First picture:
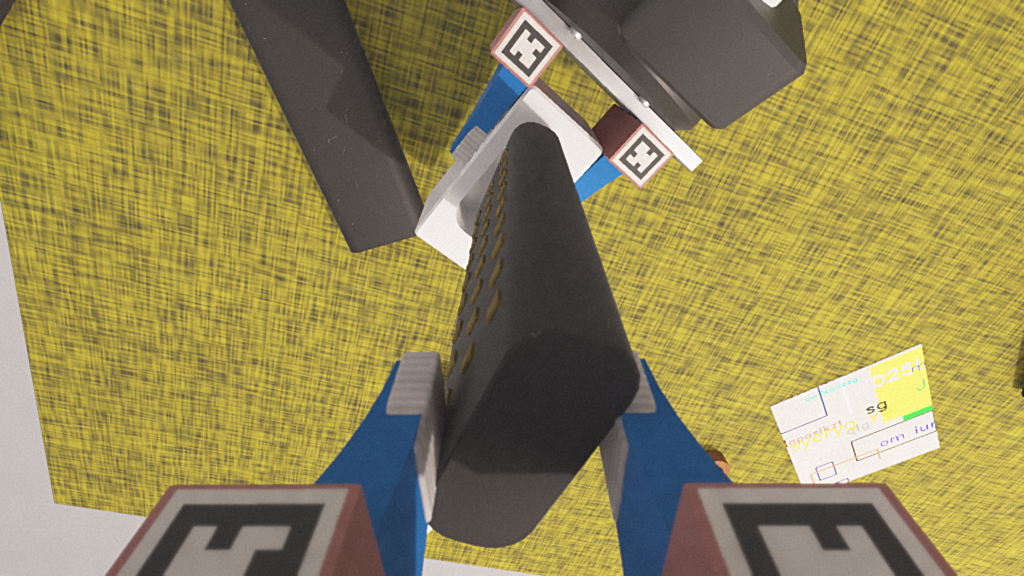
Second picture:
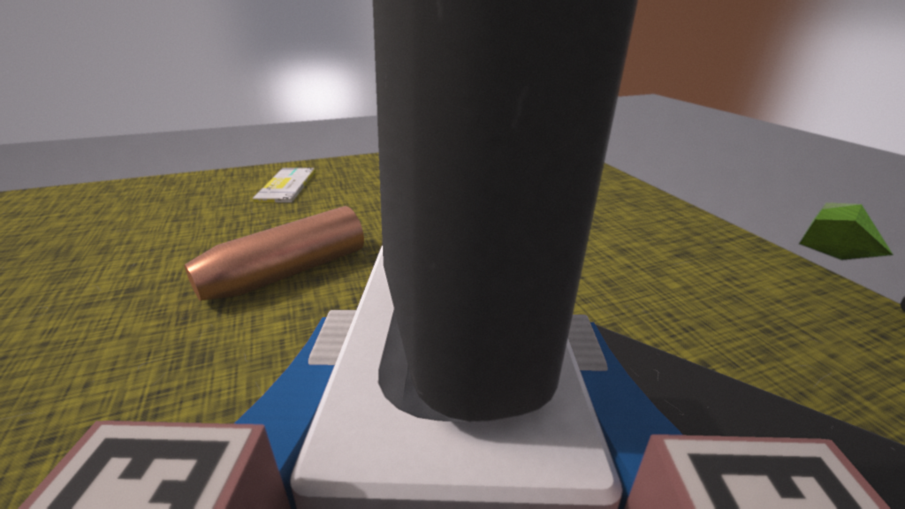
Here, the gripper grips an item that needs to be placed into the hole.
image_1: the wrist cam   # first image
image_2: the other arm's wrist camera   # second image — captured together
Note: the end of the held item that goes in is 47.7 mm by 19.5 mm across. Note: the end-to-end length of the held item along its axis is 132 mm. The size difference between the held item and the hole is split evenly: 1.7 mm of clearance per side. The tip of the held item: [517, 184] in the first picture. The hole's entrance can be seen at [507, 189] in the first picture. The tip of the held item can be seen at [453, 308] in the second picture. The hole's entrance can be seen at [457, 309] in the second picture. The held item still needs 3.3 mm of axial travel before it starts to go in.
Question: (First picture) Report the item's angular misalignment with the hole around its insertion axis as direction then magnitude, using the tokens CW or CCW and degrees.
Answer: CCW 16
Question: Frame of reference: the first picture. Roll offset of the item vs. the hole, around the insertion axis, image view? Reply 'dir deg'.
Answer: ccw 16
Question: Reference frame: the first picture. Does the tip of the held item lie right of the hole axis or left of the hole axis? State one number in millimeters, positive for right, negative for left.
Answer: 4
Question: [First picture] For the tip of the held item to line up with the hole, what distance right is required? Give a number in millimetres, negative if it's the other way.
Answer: -4
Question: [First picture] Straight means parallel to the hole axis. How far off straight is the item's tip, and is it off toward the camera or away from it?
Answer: 2°, away from the camera
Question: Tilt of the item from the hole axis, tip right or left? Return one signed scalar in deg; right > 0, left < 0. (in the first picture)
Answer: 1
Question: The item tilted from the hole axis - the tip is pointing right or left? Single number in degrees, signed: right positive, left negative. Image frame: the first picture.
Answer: 1
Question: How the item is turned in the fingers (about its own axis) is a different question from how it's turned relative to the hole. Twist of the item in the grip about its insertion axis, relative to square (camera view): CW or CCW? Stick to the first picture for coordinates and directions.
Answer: CW
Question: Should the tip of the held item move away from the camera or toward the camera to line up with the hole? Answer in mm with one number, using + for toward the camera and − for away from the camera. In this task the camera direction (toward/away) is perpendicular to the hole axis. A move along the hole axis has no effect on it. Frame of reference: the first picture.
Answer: -3
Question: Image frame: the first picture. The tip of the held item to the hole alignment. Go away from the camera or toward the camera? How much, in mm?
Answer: 3 mm away
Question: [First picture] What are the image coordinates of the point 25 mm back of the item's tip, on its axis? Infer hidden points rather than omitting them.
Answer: [517, 207]
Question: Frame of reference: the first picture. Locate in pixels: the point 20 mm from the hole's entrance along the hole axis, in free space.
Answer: [507, 209]
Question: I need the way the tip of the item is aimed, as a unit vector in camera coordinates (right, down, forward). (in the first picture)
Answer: [0.02, -0.51, 0.86]
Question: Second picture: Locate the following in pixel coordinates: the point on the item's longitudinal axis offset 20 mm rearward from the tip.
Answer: [459, 192]
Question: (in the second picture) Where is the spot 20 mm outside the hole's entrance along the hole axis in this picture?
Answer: [459, 202]
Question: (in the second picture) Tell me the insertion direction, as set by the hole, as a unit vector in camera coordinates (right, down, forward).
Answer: [0.00, 0.89, 0.45]
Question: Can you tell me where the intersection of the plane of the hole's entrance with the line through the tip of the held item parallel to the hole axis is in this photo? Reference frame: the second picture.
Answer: [453, 325]
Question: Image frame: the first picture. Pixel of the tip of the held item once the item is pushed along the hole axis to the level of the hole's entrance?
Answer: [516, 181]
